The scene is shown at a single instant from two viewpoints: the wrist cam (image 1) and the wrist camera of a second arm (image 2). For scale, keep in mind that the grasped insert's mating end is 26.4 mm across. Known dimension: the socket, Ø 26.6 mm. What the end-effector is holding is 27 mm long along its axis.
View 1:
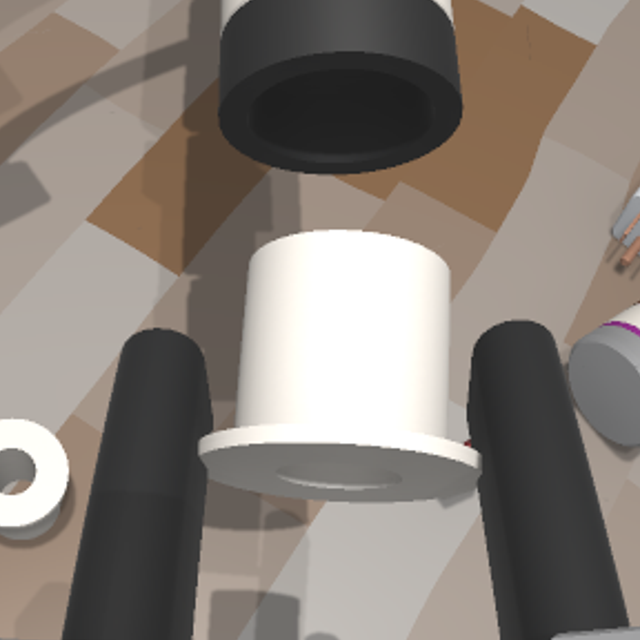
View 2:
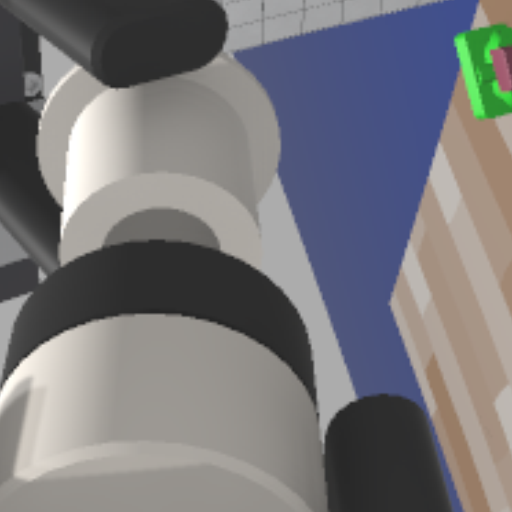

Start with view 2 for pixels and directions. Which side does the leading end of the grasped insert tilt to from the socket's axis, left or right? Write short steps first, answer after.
Leading end at [160, 256]
20 mm back along its center line: [159, 169]
If it were straight, that would be at [165, 180]
The difference has a component of 7.0 px left
At about 6.98 px/mm, that's 7.0 / 6.98 = 1.0 mm
Its back end leans asin(1.0 / 20) = 3° that way, so its leading end points right
Final answer: right
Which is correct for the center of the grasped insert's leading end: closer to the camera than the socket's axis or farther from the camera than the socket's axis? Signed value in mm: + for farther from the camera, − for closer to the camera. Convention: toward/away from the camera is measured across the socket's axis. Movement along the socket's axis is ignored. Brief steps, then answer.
View 2: leading end at [160, 256], socket at [159, 368]
View 1: leading end at [349, 274], socket at [340, 119]
Let g be the gap along the axis, d the offset away from view 2's camera, and s the offset to the right in view 2
s ≈ -0.7 mm
In view 2 it looks 14.5 mm out along the axis: 0.62 g - 0.78 d = 14.5
In view 1 it looks 20.1 mm out along the axis: 0.87 g - 0.02 d + 0.5 s = 20.1
Solving: g = 23.5 mm, d = 0.1 mm
Final answer: 0.1
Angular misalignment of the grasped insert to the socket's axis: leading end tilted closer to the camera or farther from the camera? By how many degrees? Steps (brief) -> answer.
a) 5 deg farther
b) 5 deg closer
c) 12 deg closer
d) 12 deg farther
Leading end at [160, 256]
20 mm back along its center line: [159, 169]
If it were straight, that would be at [165, 180]
The difference has a component of 10.8 px closer to the camera
At about 6.07 px/mm, that's 10.8 / 6.07 = 1.8 mm
Its back end leans asin(1.8 / 20) = 5° that way, so its leading end points farther from the camera
Final answer: a
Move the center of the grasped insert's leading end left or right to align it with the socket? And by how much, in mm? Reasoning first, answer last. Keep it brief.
Leading end at [160, 256], socket at [159, 368]
Gap along the axis ≈ 23.6 mm
Pushed straight in, it lands at [153, 370]
Its miss has a component of 6.0 px left
Scale that way ≈ 8.8 px/mm
Offset = 6.0 / 8.8 = 0.7 mm
Final answer: right, 0.7 mm
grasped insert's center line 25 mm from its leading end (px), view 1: [339, 462]
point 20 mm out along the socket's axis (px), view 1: [346, 251]
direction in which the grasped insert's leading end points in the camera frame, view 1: [0.05, -0.92, 0.39]
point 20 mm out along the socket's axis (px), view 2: [165, 270]
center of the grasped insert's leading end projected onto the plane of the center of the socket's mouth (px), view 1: [342, 117]
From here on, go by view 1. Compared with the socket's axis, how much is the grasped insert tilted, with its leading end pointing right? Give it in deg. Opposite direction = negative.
5
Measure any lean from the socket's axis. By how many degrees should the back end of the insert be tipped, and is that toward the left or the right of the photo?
5°, toward the right.
